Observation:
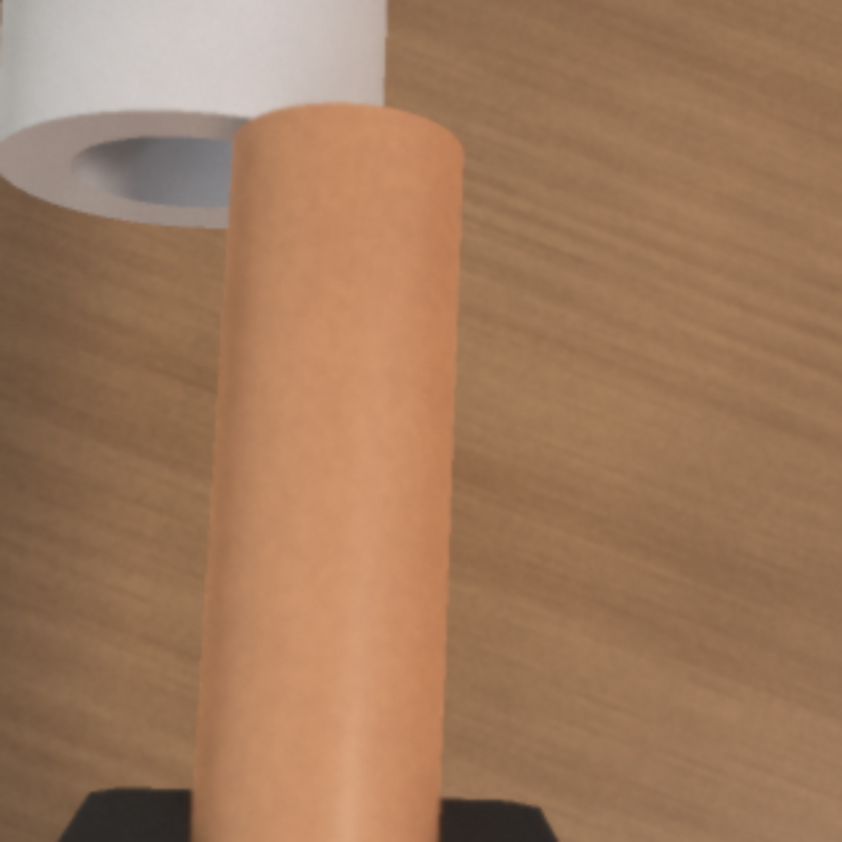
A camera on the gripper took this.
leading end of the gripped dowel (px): (348, 150)
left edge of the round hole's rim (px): (70, 167)
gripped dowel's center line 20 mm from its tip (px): (330, 517)

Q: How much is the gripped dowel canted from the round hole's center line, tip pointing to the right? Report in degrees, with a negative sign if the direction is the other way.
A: 1
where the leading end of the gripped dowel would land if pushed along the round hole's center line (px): (348, 138)
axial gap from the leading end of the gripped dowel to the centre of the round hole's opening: 0.7 mm
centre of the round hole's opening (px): (188, 173)

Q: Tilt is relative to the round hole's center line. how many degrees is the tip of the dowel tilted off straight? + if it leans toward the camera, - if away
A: -5°

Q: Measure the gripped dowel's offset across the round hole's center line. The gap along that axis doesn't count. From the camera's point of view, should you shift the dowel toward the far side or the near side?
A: The far side

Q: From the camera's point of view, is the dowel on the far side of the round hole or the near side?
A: The near side
